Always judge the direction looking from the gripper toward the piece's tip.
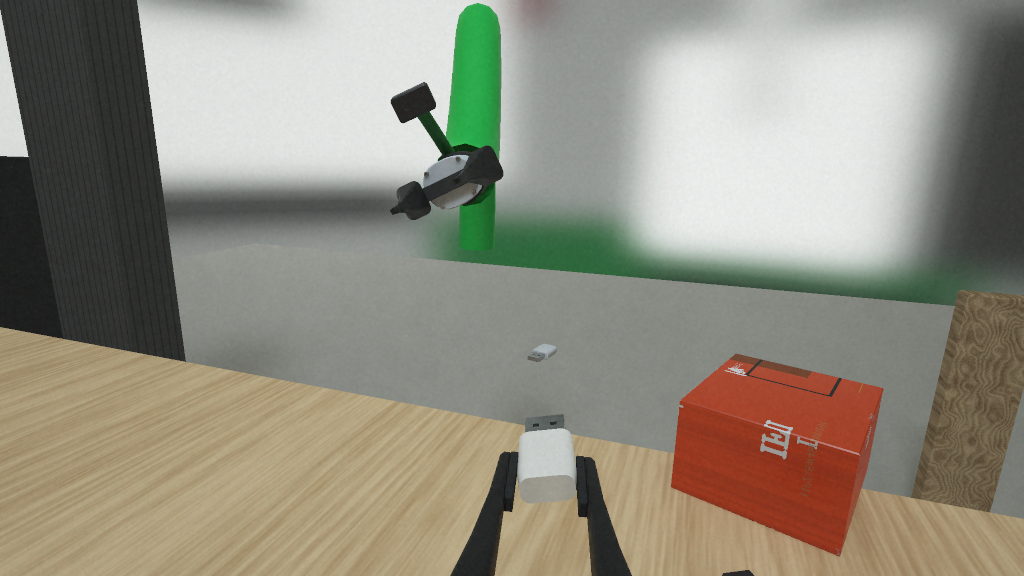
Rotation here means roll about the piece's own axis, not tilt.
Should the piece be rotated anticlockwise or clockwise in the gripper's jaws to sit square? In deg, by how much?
clockwise, 9 degrees
